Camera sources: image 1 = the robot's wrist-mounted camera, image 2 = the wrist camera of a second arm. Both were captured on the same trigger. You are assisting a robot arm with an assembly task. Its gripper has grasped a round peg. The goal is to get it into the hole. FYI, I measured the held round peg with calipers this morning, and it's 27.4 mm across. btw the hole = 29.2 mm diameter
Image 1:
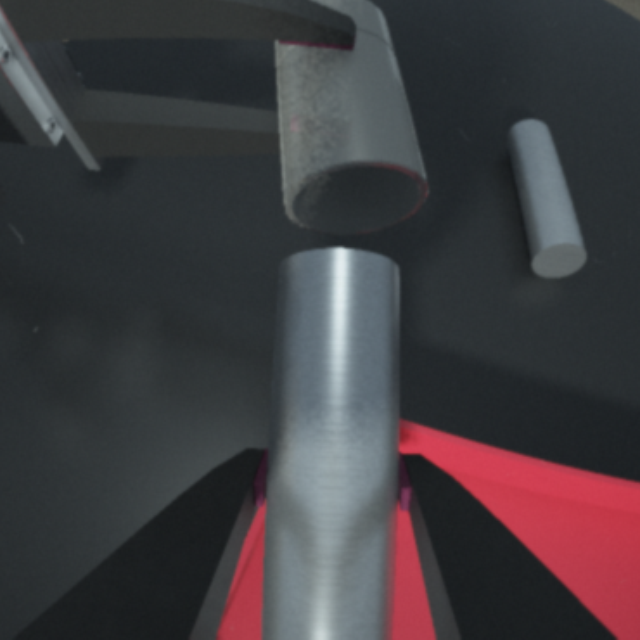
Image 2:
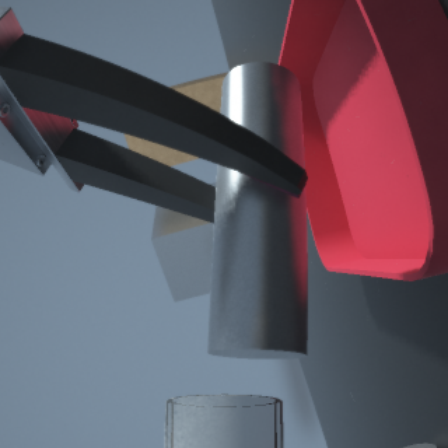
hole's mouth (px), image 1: (357,203)
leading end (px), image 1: (339,271)
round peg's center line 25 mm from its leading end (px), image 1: (336,379)
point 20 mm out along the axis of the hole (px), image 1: (368,286)
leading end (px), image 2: (257,354)
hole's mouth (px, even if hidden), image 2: (223,401)
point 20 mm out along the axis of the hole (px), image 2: (223,333)
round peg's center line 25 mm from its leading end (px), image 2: (259,267)
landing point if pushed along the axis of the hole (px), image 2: (258,399)
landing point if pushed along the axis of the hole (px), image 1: (333,224)
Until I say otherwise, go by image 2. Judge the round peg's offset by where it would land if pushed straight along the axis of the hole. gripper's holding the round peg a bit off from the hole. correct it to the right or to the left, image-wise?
to the left
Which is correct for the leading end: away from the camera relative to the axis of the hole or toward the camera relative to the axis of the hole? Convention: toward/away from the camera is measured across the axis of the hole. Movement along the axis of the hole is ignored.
toward
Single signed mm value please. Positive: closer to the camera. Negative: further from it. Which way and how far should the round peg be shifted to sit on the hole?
-4.9
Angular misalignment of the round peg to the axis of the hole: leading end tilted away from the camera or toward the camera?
away
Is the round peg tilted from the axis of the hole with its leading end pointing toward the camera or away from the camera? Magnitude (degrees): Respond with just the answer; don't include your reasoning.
8° away
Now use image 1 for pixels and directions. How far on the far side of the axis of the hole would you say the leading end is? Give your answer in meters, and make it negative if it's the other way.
+0.0087
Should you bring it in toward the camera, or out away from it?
In toward the camera
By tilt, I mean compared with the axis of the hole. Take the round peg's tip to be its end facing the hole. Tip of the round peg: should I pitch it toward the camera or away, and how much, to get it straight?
Away, 2°
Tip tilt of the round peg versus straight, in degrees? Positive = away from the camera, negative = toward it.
-2°
